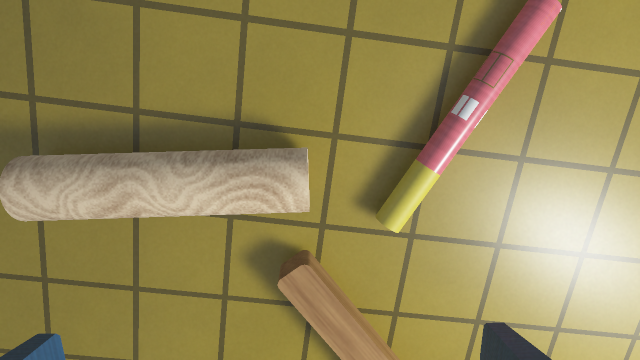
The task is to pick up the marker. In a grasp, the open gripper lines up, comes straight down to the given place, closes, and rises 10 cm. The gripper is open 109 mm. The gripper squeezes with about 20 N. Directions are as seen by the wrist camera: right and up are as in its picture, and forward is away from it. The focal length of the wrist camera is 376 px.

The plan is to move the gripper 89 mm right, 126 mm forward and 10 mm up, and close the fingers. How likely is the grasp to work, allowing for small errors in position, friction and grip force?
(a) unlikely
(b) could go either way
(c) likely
a

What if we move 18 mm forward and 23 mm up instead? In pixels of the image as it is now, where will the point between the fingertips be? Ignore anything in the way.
(282, 245)

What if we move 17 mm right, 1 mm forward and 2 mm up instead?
(338, 337)
